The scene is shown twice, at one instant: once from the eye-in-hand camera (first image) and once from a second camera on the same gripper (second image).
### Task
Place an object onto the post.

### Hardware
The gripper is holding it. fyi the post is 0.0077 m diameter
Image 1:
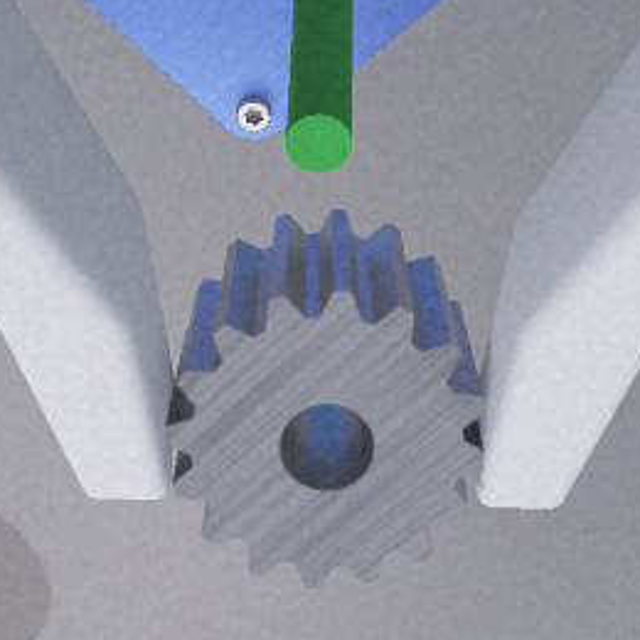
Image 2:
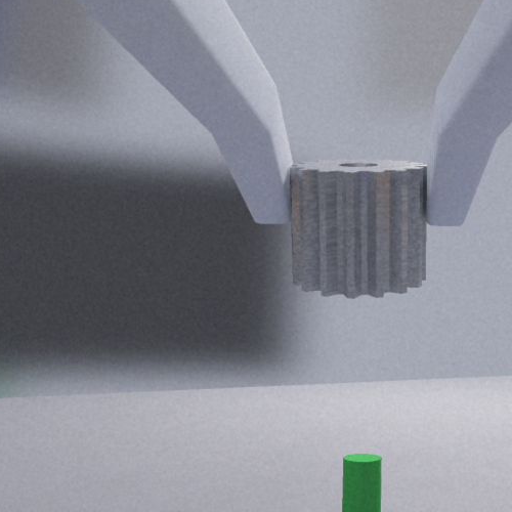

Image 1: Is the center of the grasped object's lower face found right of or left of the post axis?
Right
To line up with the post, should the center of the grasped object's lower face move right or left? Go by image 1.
Left
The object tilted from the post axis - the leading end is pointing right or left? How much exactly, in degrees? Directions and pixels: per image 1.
0.7 deg left
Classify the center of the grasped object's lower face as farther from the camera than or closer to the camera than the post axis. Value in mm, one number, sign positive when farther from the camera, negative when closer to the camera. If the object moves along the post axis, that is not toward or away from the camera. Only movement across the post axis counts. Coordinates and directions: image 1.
-0.9
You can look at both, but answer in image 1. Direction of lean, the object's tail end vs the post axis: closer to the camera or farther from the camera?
Closer
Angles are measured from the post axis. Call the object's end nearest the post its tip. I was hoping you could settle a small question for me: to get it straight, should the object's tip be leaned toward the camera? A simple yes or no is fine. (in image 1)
Yes
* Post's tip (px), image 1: (318, 144)
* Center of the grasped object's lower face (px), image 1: (325, 347)
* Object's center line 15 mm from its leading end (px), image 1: (326, 408)
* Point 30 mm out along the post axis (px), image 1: (313, 316)
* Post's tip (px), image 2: (362, 457)
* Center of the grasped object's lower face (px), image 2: (359, 278)
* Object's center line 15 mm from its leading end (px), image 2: (358, 206)
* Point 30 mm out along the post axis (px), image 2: (365, 305)
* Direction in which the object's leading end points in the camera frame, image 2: [0.00, 0.98, 0.18]
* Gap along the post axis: 35.6 mm
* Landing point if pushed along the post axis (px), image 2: (355, 458)
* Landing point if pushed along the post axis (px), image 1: (330, 138)
